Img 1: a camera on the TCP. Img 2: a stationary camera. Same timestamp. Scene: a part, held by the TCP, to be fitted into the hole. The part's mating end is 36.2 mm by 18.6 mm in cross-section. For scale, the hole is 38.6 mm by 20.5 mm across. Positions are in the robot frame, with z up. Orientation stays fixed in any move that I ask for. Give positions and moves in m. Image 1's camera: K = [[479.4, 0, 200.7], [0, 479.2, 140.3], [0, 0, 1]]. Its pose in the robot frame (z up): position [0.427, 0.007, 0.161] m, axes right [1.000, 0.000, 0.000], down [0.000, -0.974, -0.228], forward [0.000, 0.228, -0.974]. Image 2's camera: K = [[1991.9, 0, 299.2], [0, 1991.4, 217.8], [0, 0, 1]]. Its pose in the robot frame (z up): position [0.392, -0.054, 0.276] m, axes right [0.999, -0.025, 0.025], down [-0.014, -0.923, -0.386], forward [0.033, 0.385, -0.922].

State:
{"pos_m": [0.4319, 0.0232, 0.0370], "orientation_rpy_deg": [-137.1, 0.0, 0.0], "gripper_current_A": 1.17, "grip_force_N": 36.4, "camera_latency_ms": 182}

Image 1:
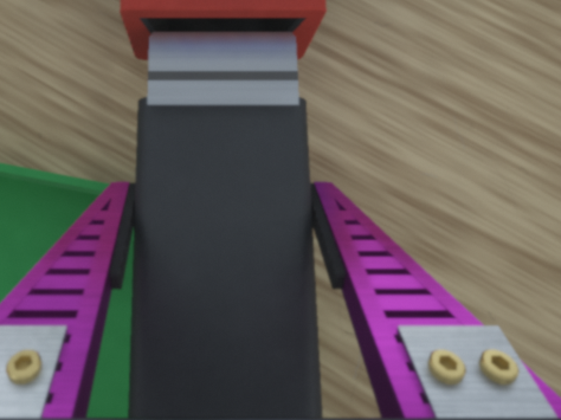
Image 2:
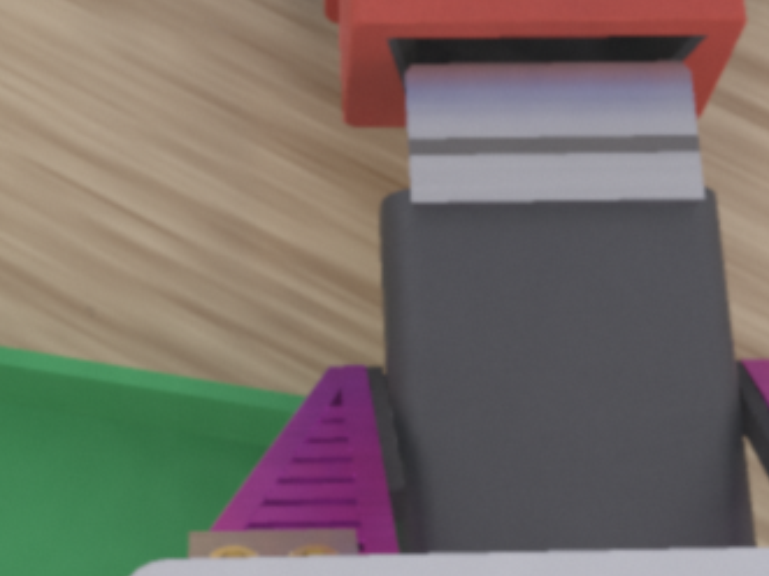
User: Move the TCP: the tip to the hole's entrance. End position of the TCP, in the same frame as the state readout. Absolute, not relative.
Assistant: [0.4319, 0.0258, 0.0370]

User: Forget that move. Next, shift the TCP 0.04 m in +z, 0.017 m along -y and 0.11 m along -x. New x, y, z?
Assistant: [0.3219, 0.0062, 0.0770]
